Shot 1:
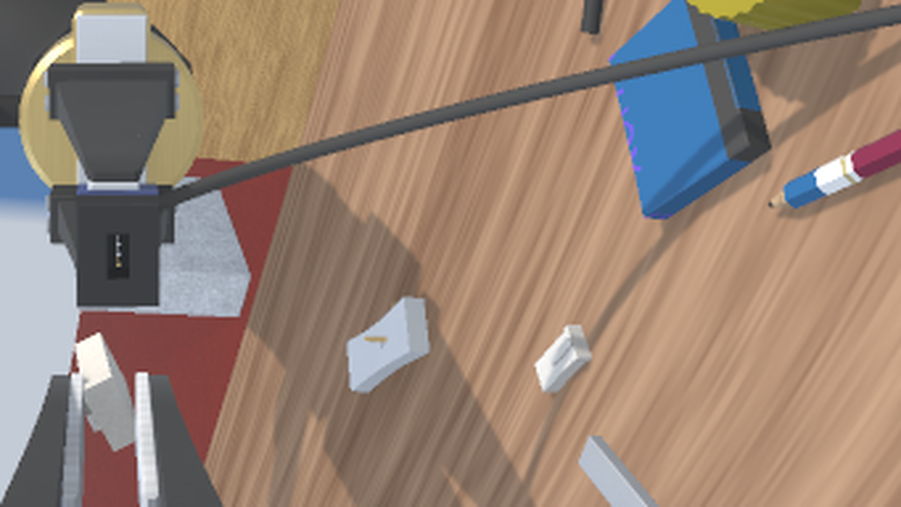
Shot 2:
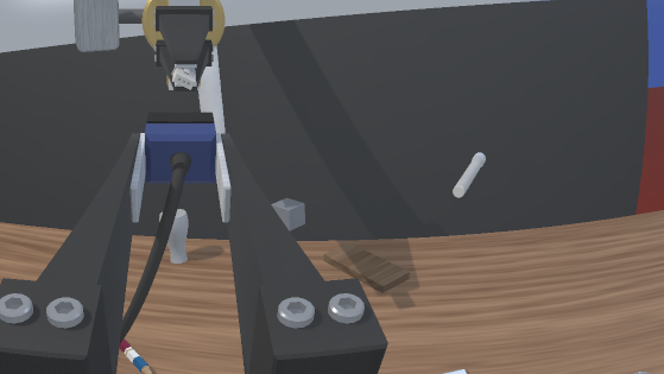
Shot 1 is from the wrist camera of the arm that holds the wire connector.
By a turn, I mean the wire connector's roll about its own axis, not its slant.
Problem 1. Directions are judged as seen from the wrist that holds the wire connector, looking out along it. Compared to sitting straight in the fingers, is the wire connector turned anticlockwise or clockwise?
anticlockwise
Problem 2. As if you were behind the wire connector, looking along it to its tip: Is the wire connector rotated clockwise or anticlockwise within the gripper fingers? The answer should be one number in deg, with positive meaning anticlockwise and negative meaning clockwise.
+26
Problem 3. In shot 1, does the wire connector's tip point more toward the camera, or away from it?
away
